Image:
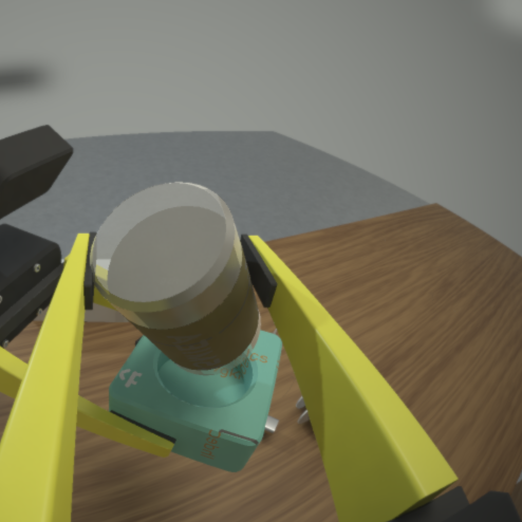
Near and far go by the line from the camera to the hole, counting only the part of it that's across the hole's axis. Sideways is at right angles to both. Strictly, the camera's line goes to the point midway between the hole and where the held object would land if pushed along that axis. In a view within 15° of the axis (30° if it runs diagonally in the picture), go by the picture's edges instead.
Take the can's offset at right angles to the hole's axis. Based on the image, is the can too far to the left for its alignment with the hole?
Yes
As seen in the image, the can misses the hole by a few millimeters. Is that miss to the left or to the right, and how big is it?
To the left, 2 mm
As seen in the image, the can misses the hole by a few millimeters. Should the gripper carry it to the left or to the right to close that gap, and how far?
To the right, 2 mm
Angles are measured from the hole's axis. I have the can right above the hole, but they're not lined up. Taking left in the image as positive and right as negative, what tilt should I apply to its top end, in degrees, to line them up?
-17°
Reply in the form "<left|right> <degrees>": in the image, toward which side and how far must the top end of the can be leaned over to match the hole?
right 17
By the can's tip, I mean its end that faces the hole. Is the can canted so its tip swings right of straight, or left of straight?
Right
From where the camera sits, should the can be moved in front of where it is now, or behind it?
in front
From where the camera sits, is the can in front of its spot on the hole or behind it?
behind
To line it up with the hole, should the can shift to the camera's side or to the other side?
the camera's side
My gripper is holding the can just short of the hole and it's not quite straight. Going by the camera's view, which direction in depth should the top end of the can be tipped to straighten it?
Away from the camera
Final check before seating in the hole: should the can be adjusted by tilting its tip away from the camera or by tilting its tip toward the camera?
It should be adjusted by tilting its tip 30° toward the camera.
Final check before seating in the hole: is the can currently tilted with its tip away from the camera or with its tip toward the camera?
It is tilted with its tip 30° away from the camera.
